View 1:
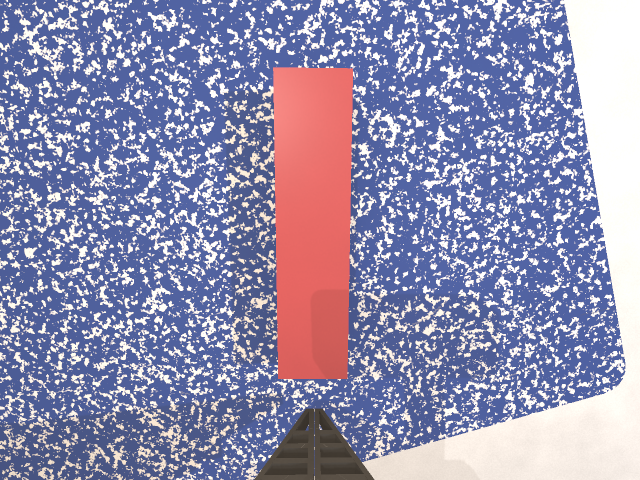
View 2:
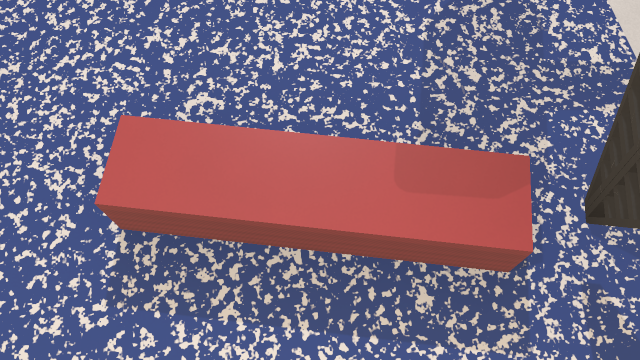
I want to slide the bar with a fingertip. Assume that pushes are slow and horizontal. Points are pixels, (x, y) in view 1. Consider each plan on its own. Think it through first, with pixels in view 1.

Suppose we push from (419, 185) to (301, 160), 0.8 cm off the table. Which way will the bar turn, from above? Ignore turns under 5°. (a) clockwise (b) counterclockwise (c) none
Center of mass: (313, 231)
Looking along the push, its line passes 2.9 cm right of the center of mass.
Pushing on the right turns it counterclockwise.
Answer: b

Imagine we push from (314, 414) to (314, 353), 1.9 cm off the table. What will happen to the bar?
Center of mass: (313, 231)
Looking along the push, its line passes 0.1 cm right of the center of mass.
That leaves almost no lever to turn it.
Answer: It slides along with almost no turn.

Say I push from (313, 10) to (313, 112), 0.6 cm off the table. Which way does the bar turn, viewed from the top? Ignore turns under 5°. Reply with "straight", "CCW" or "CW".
Center of mass: (313, 231)
The line of the push goes through the center of mass.
That leaves almost no lever to turn it.
Answer: straight

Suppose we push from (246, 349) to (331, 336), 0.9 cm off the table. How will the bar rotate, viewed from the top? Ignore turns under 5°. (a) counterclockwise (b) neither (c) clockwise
Center of mass: (313, 231)
Looking along the push, its line passes 5.1 cm right of the center of mass.
Pushing on the right turns it counterclockwise.
Answer: a

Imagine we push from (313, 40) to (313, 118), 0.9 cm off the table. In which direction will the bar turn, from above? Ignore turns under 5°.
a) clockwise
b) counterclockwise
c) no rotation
Center of mass: (313, 231)
The line of the push goes through the center of mass.
That leaves almost no lever to turn it.
Answer: c
